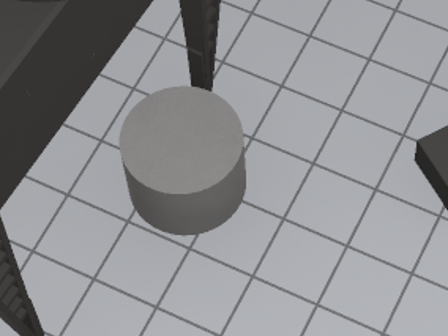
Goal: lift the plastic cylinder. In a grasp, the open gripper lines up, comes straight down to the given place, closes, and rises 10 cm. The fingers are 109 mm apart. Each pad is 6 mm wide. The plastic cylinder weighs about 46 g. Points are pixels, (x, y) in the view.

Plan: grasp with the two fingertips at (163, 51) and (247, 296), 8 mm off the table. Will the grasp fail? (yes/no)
no
